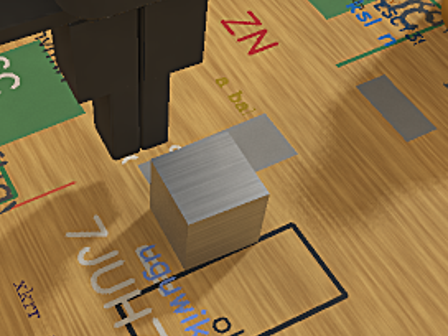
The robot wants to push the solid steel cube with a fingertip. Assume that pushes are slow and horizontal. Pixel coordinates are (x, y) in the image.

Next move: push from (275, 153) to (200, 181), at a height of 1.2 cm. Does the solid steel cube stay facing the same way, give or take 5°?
No.

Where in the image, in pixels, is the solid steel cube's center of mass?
(205, 201)

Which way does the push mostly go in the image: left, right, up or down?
left
